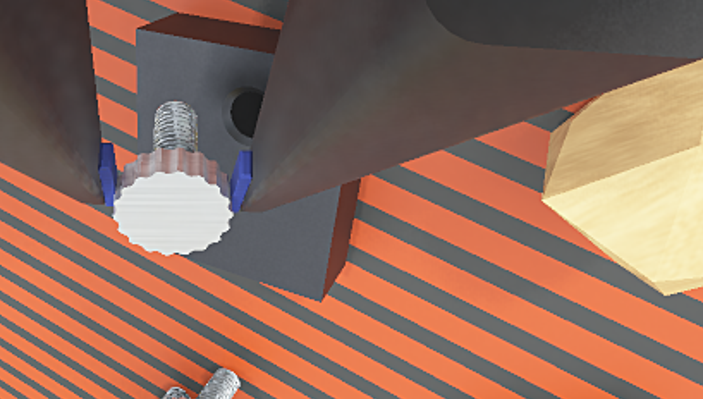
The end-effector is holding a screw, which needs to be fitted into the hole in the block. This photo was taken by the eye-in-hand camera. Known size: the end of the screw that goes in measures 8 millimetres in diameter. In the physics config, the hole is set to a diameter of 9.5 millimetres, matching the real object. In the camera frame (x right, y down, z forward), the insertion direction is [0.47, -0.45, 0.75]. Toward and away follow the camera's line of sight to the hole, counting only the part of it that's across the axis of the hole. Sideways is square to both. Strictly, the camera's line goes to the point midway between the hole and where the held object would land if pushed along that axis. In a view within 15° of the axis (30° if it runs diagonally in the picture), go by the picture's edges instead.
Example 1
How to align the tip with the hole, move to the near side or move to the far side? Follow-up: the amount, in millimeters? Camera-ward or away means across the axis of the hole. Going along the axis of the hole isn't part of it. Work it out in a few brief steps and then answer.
Tip at (175, 117), hole at (249, 117)
Gap along the axis ≈ 10.4 mm
Pushed straight in, it lands at (202, 100)
Its miss has a component of 30.5 px to the far side
Scale that way ≈ 4.35 px/mm
Offset = 30.5 / 4.35 = 7.0 mm
So: 7.0 mm to the near side
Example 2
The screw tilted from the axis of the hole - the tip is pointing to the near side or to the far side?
Far side
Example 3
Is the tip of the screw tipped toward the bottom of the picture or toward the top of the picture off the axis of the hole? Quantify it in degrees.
31° up
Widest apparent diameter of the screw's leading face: 41 px
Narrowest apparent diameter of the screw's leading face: 33 px
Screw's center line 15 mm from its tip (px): (174, 170)
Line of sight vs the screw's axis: 37°
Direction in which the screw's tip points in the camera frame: [0.00, -0.74, 0.68]
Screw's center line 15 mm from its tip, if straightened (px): (131, 145)
